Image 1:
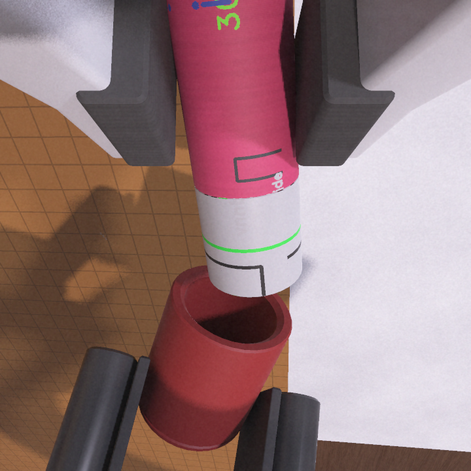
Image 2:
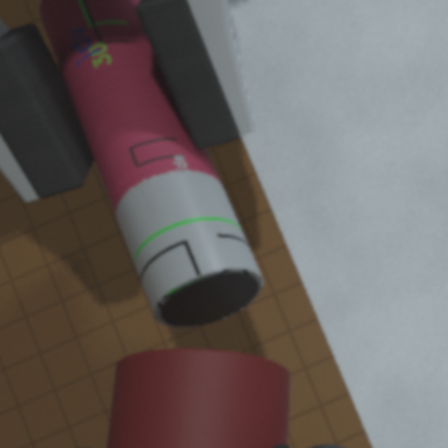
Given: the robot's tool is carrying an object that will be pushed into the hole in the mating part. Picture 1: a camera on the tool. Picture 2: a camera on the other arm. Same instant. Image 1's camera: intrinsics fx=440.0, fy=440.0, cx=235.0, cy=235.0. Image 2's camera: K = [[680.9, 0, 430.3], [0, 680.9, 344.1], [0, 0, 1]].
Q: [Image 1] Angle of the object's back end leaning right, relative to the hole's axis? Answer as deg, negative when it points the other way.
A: -24
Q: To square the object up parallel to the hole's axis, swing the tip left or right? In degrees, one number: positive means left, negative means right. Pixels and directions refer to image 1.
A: 24
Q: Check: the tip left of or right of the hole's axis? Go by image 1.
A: right
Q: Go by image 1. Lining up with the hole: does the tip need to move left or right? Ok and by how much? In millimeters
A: left, 1.4 mm
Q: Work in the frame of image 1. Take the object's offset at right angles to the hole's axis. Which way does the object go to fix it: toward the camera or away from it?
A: Away from the camera, 2.2 mm.
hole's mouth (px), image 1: [233, 303]
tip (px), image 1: [255, 269]
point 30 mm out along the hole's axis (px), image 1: [285, 178]
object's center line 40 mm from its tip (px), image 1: [233, 51]
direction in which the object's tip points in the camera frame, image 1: [0.10, 0.87, 0.49]
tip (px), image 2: [211, 301]
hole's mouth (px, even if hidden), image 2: [206, 370]
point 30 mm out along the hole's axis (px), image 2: [218, 205]
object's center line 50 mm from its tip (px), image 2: [117, 72]
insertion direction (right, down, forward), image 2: [0.02, 0.96, -0.28]
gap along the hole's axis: 11.1 mm
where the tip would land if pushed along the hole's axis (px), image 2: [206, 366]
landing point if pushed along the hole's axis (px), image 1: [237, 311]
